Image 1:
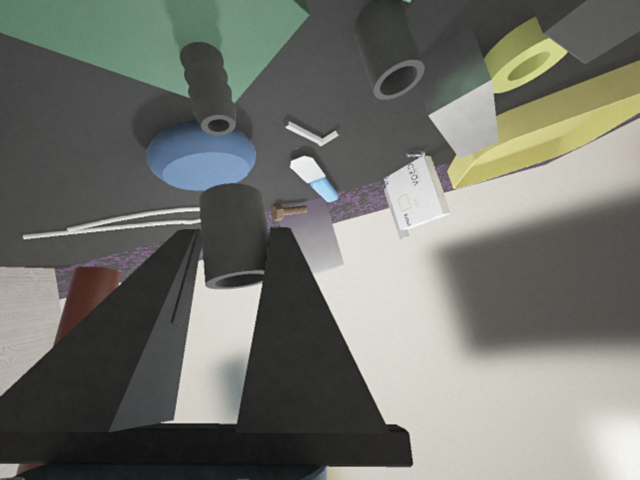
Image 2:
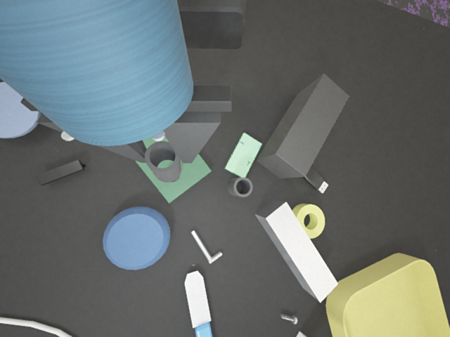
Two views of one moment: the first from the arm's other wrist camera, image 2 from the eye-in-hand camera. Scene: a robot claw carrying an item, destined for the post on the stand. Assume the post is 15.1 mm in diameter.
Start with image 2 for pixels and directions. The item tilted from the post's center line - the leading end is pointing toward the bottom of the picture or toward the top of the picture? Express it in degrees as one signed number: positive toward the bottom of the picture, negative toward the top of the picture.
+12

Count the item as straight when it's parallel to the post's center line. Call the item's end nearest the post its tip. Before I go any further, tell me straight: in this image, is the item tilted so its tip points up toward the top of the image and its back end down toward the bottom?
No

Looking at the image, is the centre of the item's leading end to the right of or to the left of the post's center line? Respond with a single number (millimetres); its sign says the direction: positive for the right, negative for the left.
-1.4

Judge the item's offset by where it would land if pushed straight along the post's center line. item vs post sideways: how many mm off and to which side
1.4 mm, left

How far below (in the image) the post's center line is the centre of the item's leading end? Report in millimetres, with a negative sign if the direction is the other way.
-1.2

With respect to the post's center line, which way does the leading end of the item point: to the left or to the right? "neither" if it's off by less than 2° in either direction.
Right
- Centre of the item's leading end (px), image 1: (232, 199)
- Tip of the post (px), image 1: (218, 125)
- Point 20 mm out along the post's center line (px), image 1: (231, 177)
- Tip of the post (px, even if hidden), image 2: (171, 173)
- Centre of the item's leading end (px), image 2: (167, 169)
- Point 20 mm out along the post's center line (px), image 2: (170, 171)
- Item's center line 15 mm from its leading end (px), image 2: (165, 163)
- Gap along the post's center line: 28.4 mm
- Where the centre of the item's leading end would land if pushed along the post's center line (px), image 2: (169, 172)
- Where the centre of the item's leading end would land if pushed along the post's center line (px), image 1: (213, 124)
